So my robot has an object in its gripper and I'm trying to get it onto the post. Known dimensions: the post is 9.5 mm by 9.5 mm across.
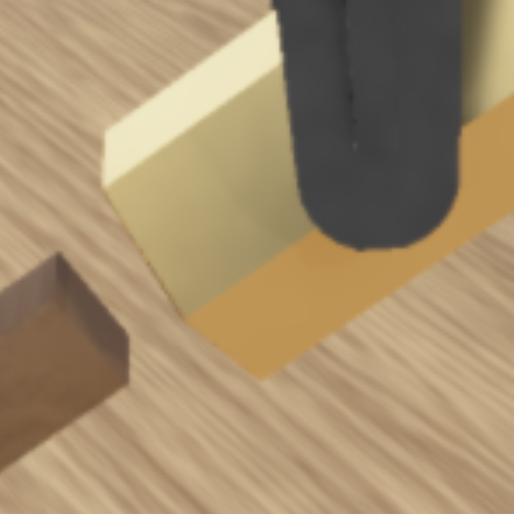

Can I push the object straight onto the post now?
Yes. It's lined up and straight, so push it straight on.

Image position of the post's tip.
(92, 317)

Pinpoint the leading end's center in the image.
(179, 256)

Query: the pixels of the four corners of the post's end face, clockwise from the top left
(57, 248), (128, 334), (128, 388), (53, 299)

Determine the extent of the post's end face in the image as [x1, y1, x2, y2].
[53, 248, 128, 388]

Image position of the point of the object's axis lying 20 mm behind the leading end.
(386, 112)

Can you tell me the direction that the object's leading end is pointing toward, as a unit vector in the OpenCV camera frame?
[-0.79, 0.58, 0.20]

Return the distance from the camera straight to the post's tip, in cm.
20.5 cm

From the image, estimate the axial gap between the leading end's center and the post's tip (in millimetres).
8.6

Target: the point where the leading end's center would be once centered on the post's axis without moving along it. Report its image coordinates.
(179, 256)

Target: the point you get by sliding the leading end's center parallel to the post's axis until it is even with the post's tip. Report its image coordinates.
(92, 317)

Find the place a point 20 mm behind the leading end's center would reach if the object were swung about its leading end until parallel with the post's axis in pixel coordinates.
(386, 112)

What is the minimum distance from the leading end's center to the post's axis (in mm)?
0.0
